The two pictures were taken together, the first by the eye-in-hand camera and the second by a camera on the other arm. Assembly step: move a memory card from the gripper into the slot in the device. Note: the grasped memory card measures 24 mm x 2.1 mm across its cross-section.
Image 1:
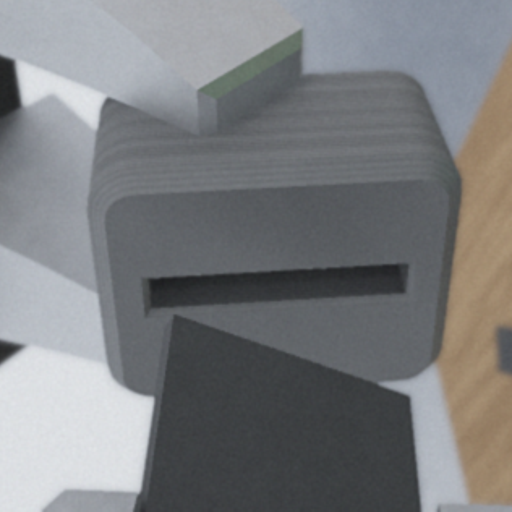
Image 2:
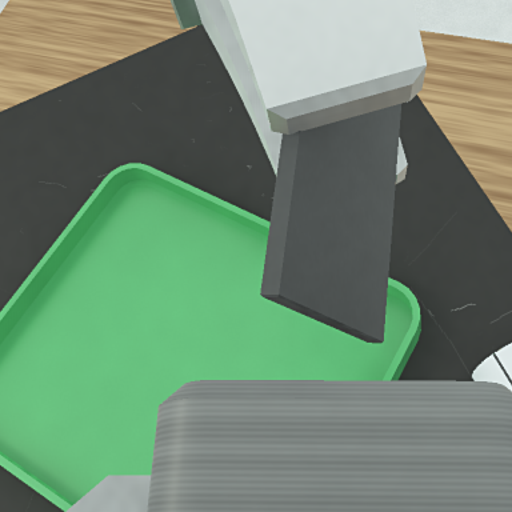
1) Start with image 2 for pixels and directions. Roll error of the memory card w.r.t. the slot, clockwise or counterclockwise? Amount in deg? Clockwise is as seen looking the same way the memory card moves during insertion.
Clockwise, 27°
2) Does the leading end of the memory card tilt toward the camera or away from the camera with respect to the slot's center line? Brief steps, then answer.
Leading end at [328, 322]
20 mm back along its center line: [346, 150]
If it were straight, that would be at [329, 157]
The difference has a component of 9.7 px toward the camera
At about 4.1 px/mm, that's 9.7 / 4.1 = 2.4 mm
Its tail end leans asin(2.4 / 20) = 7° that way, so its leading end points away from the camera
Answer: Away
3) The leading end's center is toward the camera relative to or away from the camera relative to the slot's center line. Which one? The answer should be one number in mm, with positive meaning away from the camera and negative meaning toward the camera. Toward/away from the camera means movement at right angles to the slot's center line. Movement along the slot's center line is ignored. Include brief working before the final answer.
Image 2: leading end at [328, 322], slot at [335, 418]
Image 1: leading end at [290, 360], slot at [280, 290]
Let g be the gap along the axis, d the offset away from image 2's camera, and s the offset to the right in image 2
s ≈ -0.8 mm
In image 2 it looks 9.6 mm out along the axis: 0.98 g - 0.18 d = 9.6
In image 1 it looks 0.1 mm across the axis (right is positive): 1.0 d - 0.08 s = 0.1
Solving: g = 9.8 mm, d = 0.0 mm
Answer: 0.0
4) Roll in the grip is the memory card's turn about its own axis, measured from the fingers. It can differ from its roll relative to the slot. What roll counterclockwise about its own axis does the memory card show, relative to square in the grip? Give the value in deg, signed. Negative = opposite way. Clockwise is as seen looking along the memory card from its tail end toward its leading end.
-27
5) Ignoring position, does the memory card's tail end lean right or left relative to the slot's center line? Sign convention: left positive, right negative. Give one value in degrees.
-6
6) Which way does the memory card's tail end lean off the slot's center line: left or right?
Right
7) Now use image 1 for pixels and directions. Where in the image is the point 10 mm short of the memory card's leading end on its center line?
[288, 463]
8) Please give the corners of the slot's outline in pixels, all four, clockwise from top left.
[148, 282], [410, 267], [407, 297], [150, 313]
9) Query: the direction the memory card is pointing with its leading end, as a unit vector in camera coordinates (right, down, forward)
[0.05, -0.60, 0.80]
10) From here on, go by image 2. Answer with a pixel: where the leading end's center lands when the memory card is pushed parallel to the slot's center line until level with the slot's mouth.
[327, 418]
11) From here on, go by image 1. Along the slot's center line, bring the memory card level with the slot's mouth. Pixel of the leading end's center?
[280, 284]
